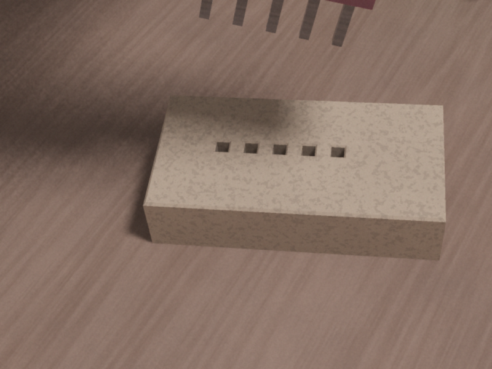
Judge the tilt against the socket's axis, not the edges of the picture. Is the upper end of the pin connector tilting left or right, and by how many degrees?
Right, 13 degrees

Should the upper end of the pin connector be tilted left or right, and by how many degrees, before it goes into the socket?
Left, 13 degrees

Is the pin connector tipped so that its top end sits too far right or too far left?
right

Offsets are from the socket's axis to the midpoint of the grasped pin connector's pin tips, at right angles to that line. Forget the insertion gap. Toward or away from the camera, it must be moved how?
Away from the camera

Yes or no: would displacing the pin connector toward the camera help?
No
